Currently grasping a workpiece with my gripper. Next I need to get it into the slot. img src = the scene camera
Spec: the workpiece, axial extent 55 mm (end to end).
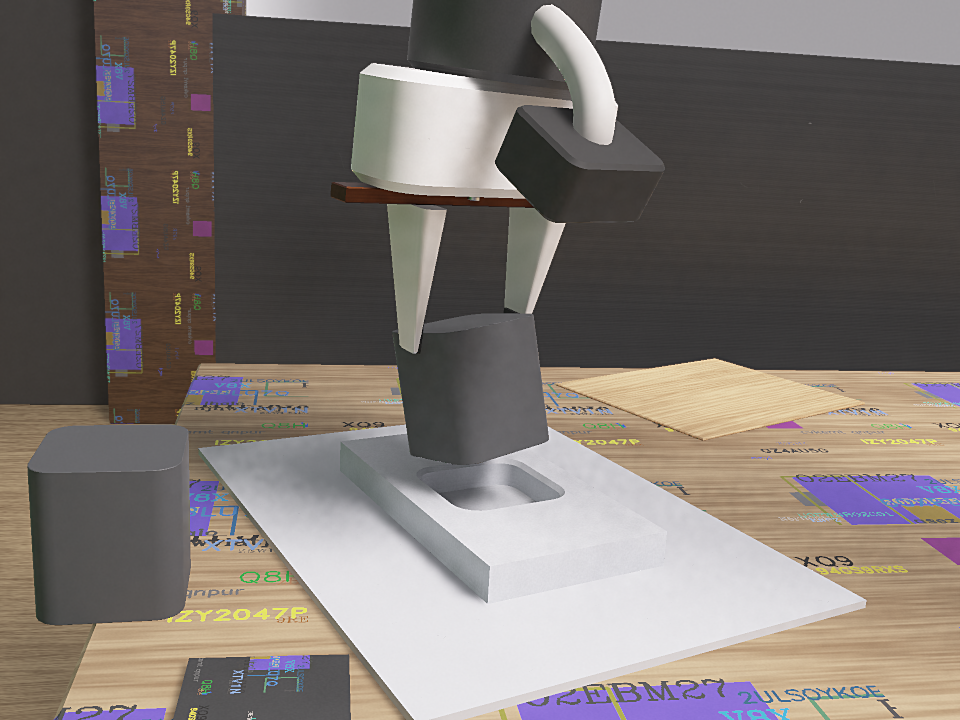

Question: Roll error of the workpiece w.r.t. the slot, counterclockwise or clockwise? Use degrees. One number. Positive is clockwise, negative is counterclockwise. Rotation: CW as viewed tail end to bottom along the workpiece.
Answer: -8
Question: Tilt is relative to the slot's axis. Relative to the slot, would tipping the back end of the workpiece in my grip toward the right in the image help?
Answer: Yes
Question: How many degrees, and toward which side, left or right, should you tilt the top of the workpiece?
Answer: 11 degrees, right
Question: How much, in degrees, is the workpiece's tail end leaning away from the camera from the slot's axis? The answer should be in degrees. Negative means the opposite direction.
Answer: +6
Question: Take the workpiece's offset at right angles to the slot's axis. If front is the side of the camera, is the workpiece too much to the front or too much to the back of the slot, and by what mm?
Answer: Too much to the back, 2.9 mm.
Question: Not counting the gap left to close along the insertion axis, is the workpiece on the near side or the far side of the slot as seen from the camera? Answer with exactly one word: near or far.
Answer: far
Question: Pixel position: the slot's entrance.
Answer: (489,482)
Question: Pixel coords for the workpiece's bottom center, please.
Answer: (479,446)
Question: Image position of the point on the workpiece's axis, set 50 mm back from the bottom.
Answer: (463,333)
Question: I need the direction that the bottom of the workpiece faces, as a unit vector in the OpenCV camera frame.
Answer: [0.13, 0.98, 0.14]
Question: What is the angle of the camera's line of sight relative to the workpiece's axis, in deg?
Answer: 77°
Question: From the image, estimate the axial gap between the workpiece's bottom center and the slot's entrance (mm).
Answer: 15.1 mm
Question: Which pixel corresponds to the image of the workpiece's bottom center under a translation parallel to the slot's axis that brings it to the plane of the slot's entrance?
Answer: (477,479)
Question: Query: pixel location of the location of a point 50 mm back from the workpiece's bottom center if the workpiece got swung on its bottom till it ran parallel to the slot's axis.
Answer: (485,334)
